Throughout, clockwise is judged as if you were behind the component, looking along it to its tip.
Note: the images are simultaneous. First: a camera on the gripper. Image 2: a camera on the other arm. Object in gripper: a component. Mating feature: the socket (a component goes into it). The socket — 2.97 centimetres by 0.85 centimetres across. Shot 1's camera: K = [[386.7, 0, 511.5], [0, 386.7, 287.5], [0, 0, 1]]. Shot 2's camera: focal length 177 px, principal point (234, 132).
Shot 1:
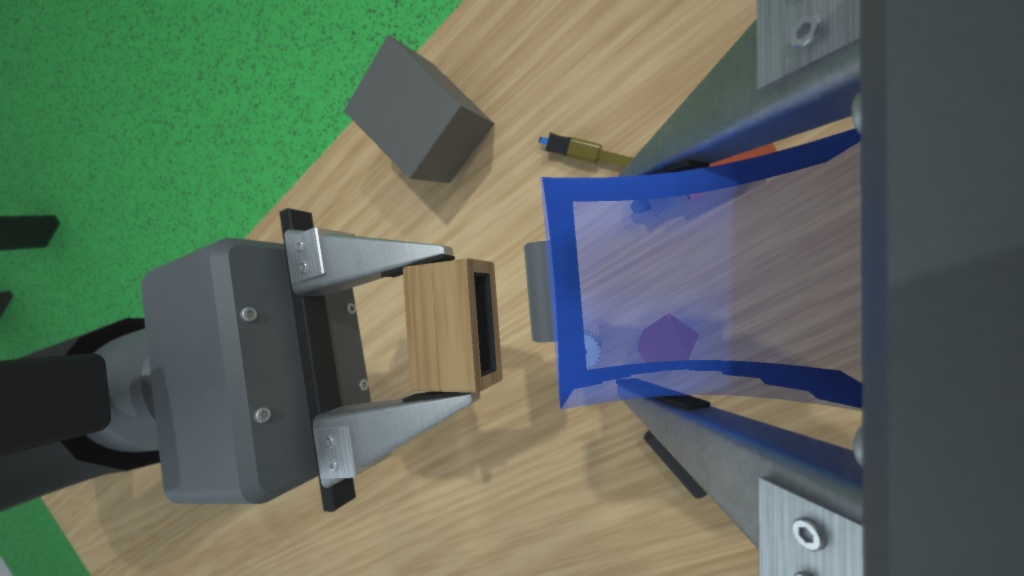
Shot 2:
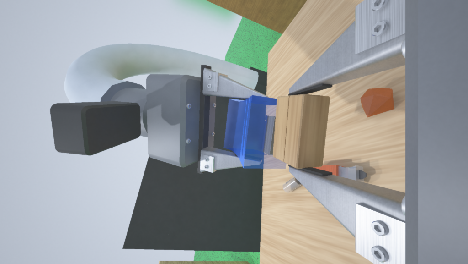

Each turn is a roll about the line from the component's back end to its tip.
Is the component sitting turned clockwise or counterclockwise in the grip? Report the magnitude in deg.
3° counterclockwise
